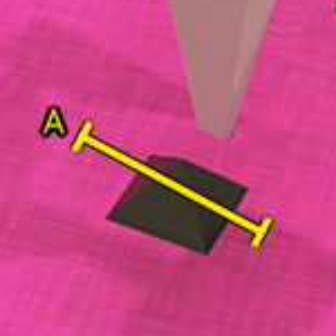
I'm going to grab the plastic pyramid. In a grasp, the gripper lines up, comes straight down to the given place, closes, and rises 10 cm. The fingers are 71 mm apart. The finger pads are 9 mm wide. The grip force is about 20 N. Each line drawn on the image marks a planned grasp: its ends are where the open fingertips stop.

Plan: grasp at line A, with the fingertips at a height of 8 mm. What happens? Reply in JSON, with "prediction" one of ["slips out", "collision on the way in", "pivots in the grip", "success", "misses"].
{"prediction": "slips out"}
